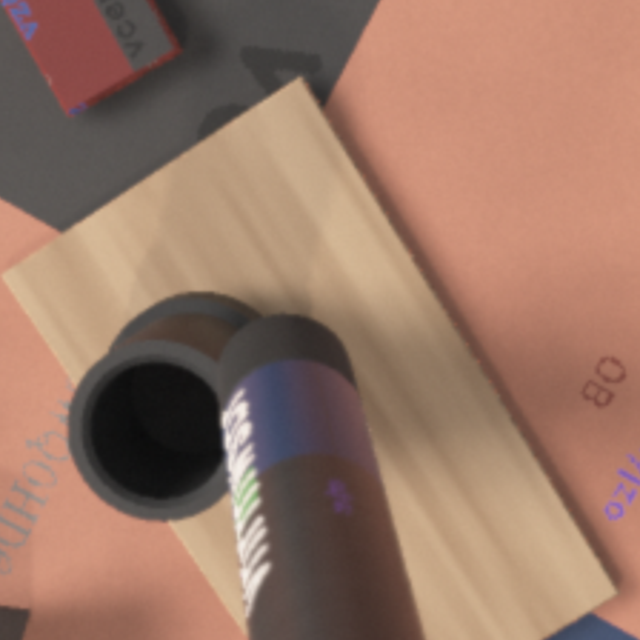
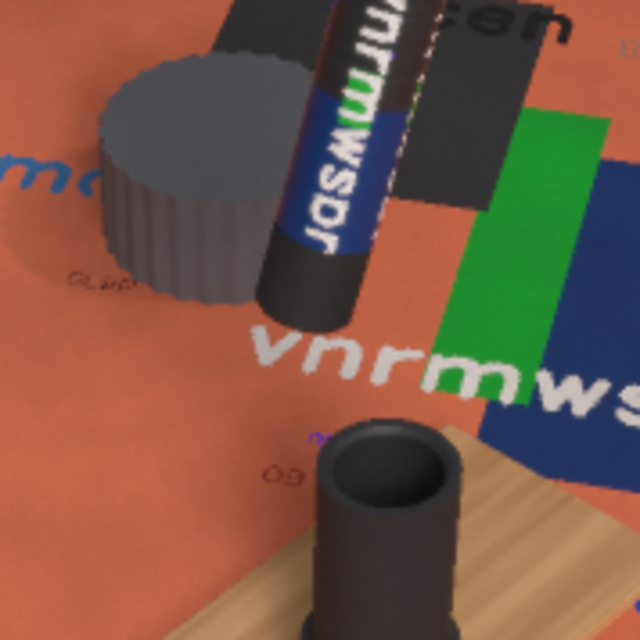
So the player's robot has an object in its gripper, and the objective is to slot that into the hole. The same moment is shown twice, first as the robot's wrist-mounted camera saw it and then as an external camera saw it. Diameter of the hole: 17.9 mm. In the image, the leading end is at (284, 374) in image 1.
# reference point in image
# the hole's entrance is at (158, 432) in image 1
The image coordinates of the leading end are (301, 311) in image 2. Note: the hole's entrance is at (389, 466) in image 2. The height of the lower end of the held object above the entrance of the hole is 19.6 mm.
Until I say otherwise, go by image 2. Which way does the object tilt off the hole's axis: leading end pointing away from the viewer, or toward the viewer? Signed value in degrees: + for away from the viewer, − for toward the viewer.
-13
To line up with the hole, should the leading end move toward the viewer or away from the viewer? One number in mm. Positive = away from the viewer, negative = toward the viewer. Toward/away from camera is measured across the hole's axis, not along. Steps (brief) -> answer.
Leading end at (301, 311), hole at (389, 466)
Gap along the axis ≈ 19.6 mm
Pushed straight in, it lands at (300, 407)
Its miss has a component of 57.0 px away from the viewer
Scale that way ≈ 4.11 px/mm
Offset = 57.0 / 4.11 = 13.9 mm
Answer: -13.9
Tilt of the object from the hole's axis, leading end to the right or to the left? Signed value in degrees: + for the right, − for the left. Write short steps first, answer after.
Leading end at (301, 311)
30 mm back along its center line: (351, 136)
If it were straight, that would be at (304, 152)
The difference has a component of 46.2 px to the right
At about 6.67 px/mm, that's 46.2 / 6.67 = 6.9 mm
Its tail end leans asin(6.9 / 30) = 13° that way, so its leading end points to the left
Answer: -13
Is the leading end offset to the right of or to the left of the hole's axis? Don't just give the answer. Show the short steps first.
Leading end at (301, 311), hole at (389, 466)
Gap along the axis ≈ 19.6 mm
Pushed straight in, it lands at (300, 407)
Its miss has a component of 91.1 px to the left
Scale that way ≈ 6.22 px/mm
Offset = 91.1 / 6.22 = 14.6 mm
Answer: Left
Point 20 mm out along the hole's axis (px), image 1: (136, 457)
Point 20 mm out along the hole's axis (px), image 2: (394, 369)
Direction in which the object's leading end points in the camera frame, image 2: [-0.23, 0.77, 0.59]
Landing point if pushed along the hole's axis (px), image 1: (294, 355)
